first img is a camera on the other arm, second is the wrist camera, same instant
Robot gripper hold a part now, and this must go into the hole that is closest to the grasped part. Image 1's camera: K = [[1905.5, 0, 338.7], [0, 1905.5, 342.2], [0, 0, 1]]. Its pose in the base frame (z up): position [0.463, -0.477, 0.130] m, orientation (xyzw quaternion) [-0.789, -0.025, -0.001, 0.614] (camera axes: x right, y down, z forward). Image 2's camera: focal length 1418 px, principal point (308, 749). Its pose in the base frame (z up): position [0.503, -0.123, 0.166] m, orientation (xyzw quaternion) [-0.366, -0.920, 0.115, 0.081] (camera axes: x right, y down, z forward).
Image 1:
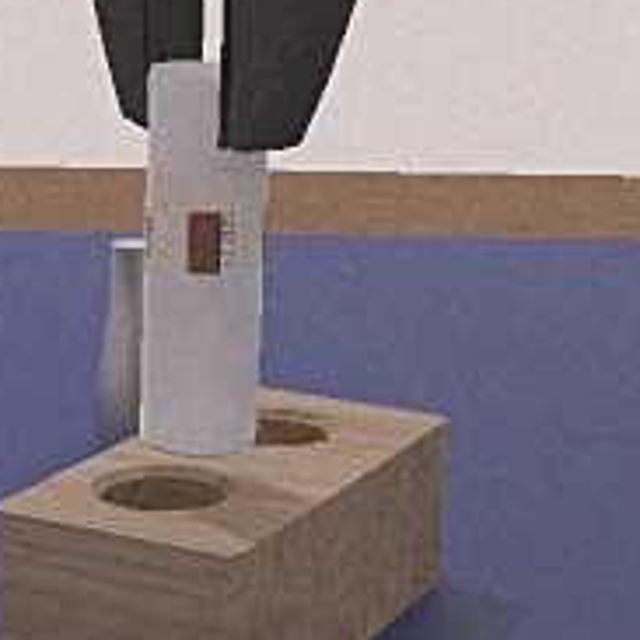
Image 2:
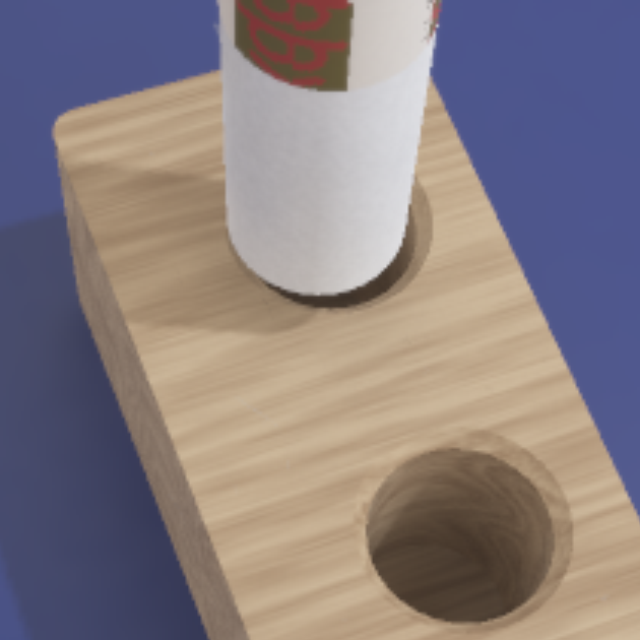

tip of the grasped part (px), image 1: (197, 440)
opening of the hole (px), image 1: (163, 487)
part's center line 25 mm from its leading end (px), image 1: (203, 290)
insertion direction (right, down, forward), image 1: [-0.03, 0.97, 0.25]
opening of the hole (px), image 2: (328, 220)
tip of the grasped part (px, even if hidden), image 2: (316, 222)
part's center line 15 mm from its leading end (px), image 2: (321, 122)
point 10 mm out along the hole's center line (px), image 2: (336, 160)
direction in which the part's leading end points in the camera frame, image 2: [-0.03, 0.27, 0.96]
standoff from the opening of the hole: 7.2 mm
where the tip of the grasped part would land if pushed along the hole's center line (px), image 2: (311, 263)
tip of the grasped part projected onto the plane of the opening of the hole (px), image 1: (197, 483)
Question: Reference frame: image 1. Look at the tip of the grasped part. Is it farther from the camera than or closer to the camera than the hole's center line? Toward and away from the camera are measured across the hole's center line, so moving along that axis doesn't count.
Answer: farther
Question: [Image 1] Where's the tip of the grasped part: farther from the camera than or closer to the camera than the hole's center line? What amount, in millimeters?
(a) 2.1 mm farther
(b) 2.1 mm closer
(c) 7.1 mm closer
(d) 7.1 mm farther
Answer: a
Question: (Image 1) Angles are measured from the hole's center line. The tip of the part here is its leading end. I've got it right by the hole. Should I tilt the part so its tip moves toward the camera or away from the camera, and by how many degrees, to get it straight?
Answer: Tip toward the camera, 2°
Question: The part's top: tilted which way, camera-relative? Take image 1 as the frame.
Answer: Toward the camera.
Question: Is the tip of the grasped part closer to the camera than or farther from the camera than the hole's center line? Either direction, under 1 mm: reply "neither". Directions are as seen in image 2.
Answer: closer
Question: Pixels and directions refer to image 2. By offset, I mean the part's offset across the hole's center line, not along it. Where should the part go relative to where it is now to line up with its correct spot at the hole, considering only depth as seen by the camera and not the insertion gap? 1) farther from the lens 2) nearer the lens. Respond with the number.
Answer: 1
